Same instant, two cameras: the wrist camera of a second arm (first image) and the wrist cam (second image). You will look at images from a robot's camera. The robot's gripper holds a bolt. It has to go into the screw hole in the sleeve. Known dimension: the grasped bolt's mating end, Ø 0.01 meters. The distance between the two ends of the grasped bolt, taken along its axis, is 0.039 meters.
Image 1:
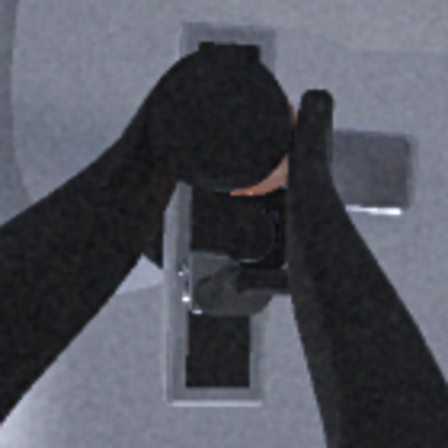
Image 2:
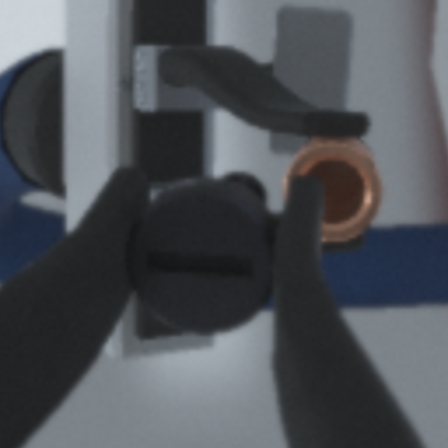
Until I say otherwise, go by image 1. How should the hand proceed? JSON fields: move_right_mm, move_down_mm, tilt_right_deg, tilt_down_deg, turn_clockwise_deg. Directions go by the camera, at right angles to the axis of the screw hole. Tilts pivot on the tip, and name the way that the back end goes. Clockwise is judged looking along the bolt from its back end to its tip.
{"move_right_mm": 1.8, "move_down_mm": -15.2, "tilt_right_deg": 2, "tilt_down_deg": 1, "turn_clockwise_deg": 0}
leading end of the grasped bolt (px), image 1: (245, 234)
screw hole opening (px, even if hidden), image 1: (252, 141)
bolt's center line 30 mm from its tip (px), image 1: (261, 226)
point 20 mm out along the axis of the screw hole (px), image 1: (267, 150)
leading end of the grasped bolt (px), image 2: (239, 199)
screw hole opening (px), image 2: (332, 192)
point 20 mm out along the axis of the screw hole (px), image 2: (330, 212)
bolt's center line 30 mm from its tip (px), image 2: (211, 244)
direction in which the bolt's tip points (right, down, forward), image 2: [0.08, -0.22, 0.97]
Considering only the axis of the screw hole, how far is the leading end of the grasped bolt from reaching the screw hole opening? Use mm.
Unclear from this far: probably 0 to 12 mm. A closer look would help.
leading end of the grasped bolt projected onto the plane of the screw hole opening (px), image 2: (243, 195)
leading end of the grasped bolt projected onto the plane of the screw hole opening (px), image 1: (241, 235)
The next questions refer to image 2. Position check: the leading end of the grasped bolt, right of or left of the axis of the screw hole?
left
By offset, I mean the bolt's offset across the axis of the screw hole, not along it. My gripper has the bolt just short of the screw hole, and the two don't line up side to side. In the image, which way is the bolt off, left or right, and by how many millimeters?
Left, 15.3 mm
